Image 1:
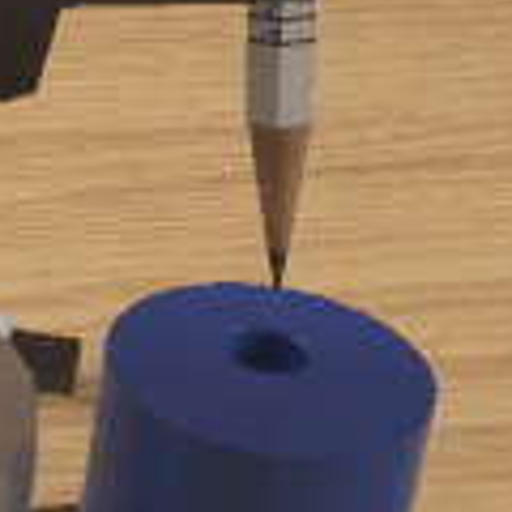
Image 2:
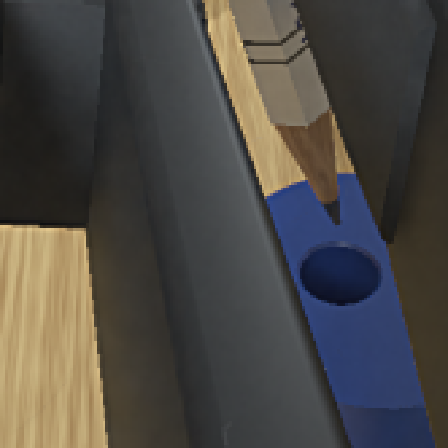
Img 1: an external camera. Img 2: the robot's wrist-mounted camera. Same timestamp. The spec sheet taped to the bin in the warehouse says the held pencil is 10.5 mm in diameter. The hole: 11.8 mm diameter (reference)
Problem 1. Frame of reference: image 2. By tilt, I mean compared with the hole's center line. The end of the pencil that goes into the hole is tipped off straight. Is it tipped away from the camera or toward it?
away
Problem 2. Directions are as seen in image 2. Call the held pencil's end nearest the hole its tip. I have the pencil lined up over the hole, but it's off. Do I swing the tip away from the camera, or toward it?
Toward the camera.
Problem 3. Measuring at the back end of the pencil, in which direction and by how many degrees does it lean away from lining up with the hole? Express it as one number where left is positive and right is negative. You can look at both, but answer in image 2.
+11°
